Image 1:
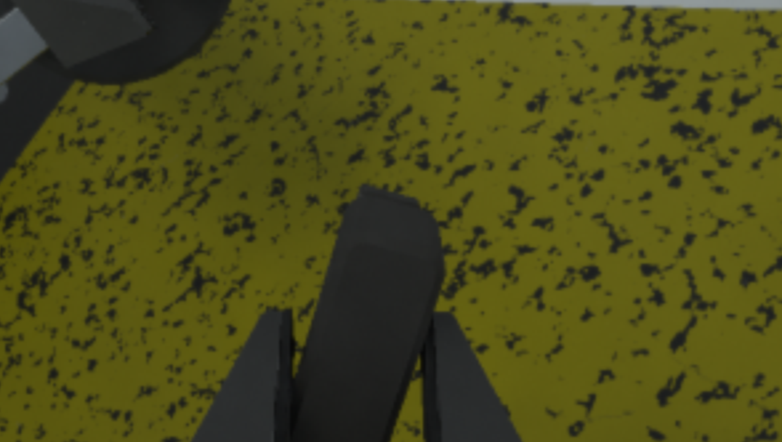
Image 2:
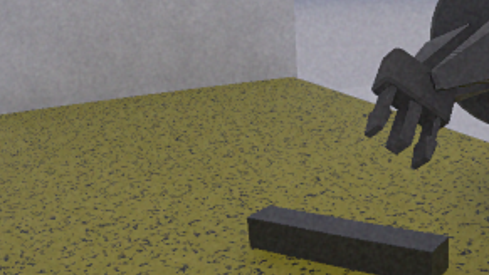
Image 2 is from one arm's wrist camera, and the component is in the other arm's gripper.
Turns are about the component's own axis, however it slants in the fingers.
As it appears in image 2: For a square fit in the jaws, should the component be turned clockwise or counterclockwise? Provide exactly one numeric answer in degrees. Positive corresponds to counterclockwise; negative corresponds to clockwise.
-16

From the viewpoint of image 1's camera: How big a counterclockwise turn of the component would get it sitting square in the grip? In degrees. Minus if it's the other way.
16

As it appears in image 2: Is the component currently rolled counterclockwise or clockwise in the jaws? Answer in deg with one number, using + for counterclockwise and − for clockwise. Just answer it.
16

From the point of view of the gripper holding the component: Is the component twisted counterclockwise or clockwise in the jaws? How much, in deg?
16° clockwise
